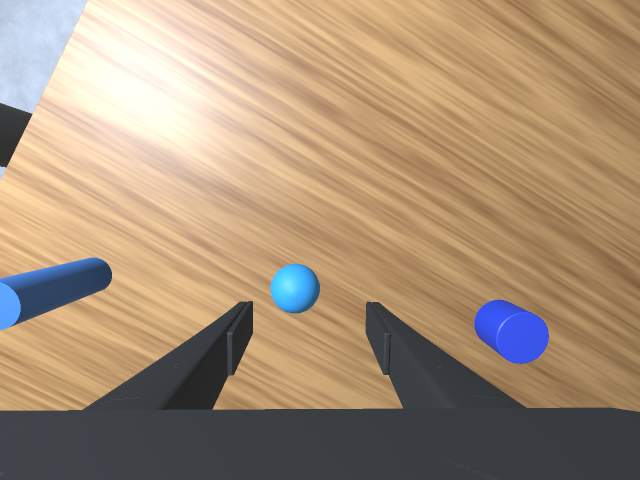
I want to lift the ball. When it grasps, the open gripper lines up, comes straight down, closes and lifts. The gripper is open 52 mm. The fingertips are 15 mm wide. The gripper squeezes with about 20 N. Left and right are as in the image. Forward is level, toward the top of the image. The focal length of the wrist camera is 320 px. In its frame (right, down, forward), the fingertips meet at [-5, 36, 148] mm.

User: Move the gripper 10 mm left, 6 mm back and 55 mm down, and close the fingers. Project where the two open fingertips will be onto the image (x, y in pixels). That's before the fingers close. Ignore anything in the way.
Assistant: [253, 296] and [335, 297]

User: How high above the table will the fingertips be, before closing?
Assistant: 33 mm

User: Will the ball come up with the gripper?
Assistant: No.
